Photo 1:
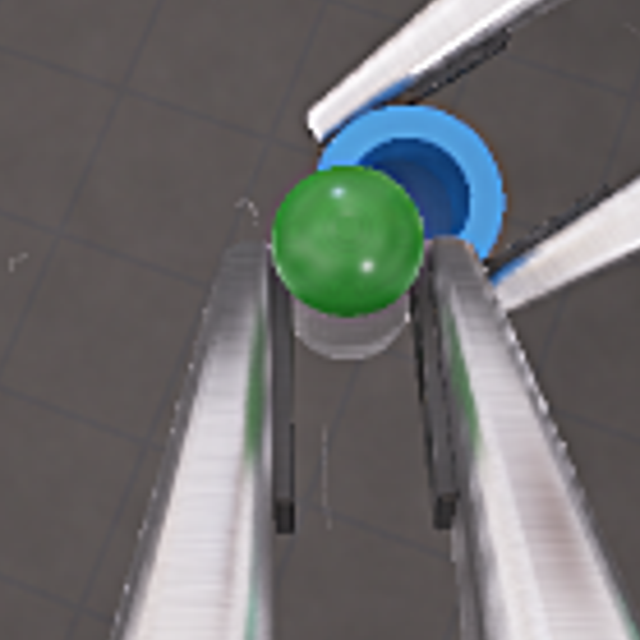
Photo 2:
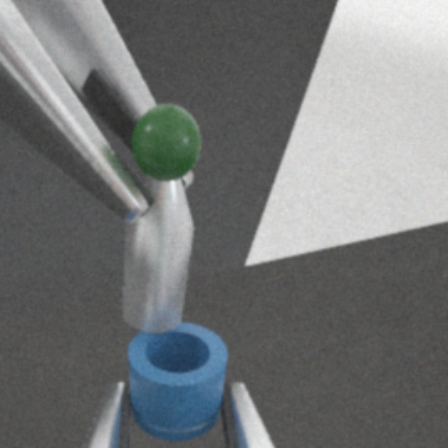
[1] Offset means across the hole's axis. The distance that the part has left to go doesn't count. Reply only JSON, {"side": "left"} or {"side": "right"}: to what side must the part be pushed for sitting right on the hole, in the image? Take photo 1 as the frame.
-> {"side": "right"}
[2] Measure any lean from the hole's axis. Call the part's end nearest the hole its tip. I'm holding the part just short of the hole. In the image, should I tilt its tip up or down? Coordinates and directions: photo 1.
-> Up
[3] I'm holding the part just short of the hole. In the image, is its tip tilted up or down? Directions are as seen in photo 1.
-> Down
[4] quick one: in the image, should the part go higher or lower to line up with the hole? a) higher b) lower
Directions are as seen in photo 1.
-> a
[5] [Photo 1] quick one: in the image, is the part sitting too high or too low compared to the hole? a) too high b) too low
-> b
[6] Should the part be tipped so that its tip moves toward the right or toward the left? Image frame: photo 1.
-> Its tip should move toward the left.
